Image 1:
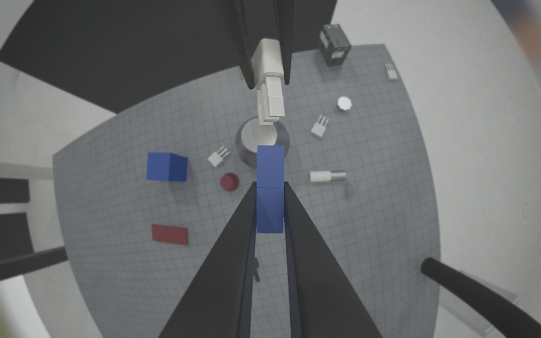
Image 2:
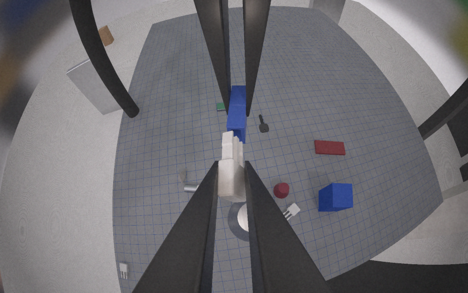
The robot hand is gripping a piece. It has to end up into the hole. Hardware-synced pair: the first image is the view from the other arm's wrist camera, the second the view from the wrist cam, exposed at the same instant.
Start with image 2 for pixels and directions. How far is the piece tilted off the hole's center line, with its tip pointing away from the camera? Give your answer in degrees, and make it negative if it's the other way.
+1.8
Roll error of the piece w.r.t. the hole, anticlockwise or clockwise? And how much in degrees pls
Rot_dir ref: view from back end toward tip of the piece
19.9° anticlockwise
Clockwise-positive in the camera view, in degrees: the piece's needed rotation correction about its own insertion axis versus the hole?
19.9°
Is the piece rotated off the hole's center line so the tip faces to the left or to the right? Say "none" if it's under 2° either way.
left
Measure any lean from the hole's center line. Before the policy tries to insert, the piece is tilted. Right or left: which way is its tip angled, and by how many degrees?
Left, 5.3 degrees
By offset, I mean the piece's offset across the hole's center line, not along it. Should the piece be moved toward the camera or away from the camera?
away from the camera
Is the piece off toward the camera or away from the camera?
toward the camera
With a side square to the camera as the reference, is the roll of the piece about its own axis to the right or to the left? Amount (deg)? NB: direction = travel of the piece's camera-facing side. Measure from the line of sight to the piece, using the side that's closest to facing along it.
24.8° left
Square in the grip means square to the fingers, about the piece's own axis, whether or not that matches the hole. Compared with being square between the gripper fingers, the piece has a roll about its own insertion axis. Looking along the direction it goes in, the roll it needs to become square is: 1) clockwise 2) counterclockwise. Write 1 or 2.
1
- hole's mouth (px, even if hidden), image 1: (270,149)
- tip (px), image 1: (271,121)
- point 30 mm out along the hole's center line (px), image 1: (271,96)
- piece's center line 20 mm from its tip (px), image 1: (267,82)
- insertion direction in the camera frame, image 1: [-0.01, 1.00, -0.06]
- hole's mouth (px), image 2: (236,136)
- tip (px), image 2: (233,138)
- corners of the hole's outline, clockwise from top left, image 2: (230,129), (240,129), (241,142), (232,141)
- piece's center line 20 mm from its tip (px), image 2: (233,167)
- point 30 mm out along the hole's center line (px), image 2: (232,174)
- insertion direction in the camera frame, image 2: [0.09, -0.90, 0.44]
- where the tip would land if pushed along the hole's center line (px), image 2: (234,124)
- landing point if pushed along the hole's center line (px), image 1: (271,143)
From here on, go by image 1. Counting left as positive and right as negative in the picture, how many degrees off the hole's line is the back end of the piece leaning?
5.5°
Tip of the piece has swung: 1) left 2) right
2
